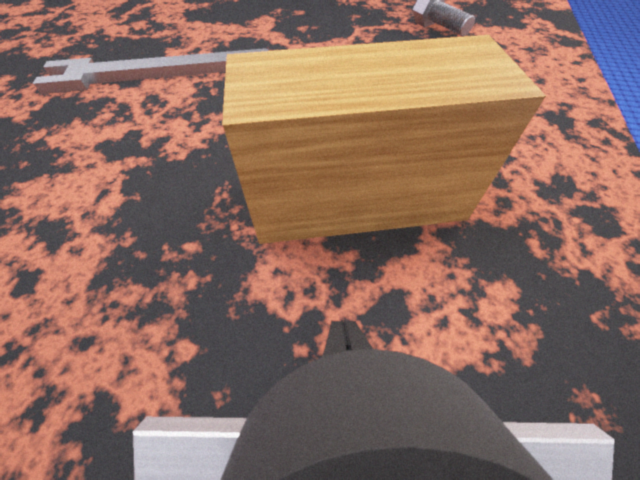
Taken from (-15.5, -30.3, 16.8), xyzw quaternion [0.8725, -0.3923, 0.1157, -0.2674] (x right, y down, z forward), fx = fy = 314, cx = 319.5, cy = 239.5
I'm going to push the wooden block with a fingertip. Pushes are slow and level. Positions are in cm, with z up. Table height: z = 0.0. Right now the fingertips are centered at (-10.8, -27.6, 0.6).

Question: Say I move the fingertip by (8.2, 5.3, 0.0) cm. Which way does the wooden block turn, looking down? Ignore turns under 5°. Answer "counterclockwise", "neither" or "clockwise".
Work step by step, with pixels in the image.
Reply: The push goes from (343, 328) to (359, 191).
In the image, it goes mostly up.
The center of mass is at (364, 148). Projected to the push's height, it's at (358, 193).
The push's line passes through the center of mass.
Pushing up, through the center of mass, slides it with almost no turn.
Answer: neither
